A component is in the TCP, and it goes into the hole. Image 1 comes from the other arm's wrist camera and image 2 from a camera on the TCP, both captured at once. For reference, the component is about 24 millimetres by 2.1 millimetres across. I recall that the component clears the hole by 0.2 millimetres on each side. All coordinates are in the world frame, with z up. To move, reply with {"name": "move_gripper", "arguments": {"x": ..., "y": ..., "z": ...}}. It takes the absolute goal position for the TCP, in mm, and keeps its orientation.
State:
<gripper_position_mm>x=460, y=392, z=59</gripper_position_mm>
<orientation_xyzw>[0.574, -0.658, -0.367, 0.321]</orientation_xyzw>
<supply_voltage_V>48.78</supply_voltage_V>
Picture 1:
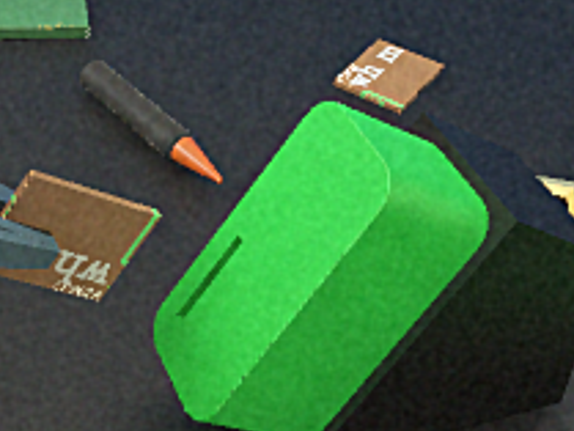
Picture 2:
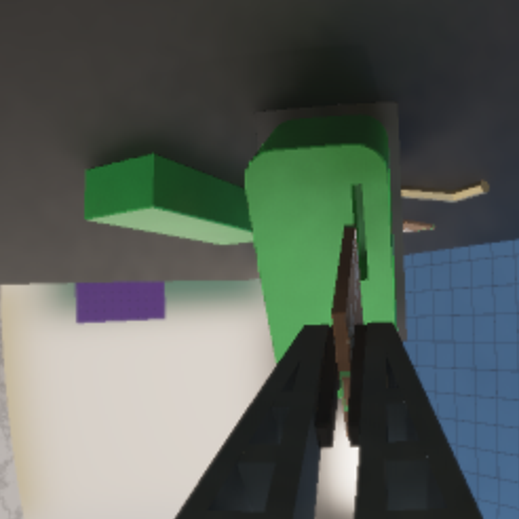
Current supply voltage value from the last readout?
48.78 V
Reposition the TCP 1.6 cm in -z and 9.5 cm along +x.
{"name": "move_gripper", "arguments": {"x": 555, "y": 392, "z": 43}}
